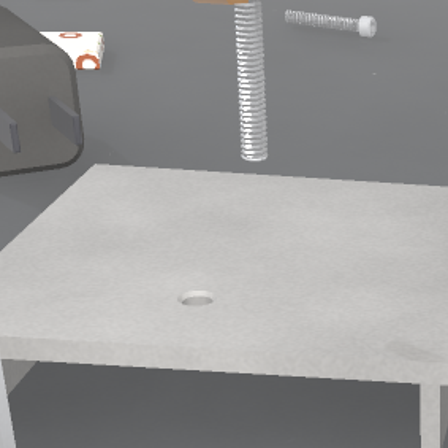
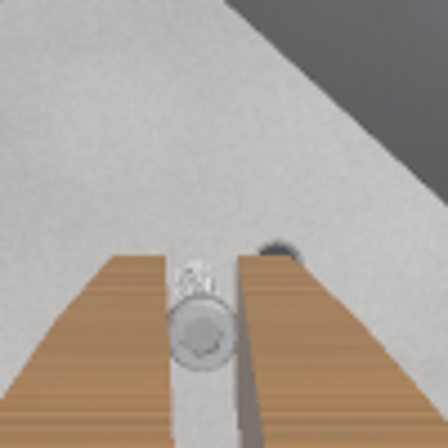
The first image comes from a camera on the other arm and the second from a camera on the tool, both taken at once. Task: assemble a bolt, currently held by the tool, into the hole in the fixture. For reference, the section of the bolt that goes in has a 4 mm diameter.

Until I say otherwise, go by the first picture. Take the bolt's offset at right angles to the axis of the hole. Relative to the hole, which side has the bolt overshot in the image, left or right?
Right
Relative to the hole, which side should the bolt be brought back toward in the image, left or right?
Left
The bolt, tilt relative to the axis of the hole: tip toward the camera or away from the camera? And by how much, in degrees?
Away, 2°
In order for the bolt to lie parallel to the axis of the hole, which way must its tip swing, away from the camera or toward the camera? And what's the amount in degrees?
Toward, 2°
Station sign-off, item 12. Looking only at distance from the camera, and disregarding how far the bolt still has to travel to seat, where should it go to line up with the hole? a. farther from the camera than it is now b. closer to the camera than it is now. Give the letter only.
b
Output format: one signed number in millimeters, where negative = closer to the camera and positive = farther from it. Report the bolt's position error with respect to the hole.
1.4
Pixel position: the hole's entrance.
[197, 298]
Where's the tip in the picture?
[254, 157]
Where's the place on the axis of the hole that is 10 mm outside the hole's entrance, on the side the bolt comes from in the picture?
[191, 238]
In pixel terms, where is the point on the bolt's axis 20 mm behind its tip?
[248, 24]
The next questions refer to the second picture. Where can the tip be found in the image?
[194, 279]
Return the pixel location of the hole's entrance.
[276, 266]
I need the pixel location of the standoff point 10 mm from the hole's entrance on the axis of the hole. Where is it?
[283, 285]
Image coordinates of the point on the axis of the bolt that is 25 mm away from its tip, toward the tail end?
[200, 328]
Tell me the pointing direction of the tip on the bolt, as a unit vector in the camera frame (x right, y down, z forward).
[0.01, -0.12, 0.99]
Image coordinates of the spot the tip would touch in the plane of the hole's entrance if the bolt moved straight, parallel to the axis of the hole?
[187, 237]
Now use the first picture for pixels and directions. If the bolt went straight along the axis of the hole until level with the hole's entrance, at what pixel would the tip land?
[264, 291]
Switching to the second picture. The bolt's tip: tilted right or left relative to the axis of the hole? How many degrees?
0°
